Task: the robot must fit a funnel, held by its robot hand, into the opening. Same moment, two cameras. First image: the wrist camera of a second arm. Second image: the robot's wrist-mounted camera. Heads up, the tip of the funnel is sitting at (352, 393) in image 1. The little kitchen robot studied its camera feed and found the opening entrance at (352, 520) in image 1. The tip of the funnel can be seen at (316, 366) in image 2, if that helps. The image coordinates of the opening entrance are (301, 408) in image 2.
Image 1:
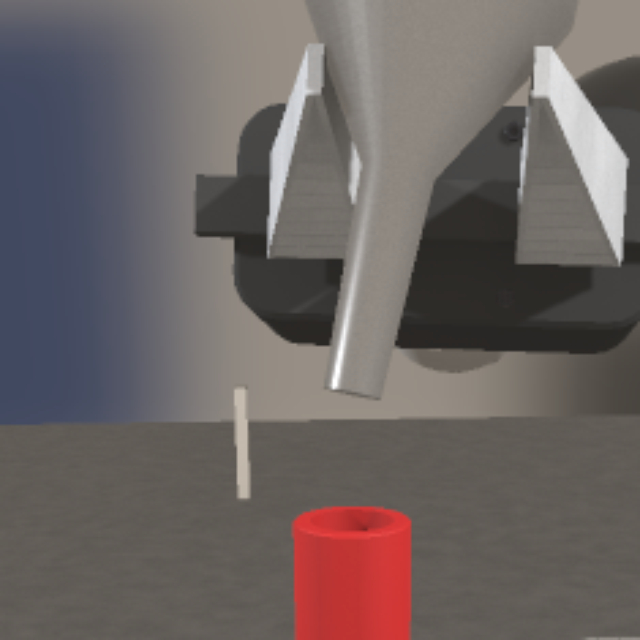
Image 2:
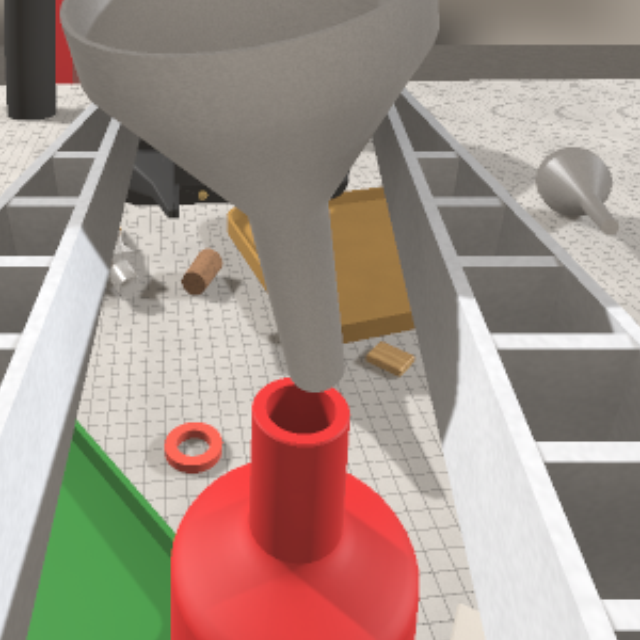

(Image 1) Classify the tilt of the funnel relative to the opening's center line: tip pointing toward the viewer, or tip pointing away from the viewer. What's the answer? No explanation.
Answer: toward

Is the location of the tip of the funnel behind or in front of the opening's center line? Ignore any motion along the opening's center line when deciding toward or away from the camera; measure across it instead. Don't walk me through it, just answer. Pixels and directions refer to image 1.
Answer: behind

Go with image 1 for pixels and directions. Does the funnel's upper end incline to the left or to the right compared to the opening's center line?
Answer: right

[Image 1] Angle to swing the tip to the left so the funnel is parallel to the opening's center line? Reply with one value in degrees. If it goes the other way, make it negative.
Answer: -12

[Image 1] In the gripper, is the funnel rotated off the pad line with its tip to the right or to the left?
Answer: left
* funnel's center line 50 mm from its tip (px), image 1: (406, 130)
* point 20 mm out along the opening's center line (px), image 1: (351, 413)
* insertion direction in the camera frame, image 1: [0.01, 0.94, 0.33]
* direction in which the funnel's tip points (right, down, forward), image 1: [-0.20, 0.97, 0.10]
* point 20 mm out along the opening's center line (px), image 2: (304, 329)
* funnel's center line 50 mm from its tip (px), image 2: (279, 162)
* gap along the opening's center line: 21.2 mm
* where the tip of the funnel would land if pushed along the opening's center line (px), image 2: (311, 457)
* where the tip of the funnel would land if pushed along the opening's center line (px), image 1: (352, 501)
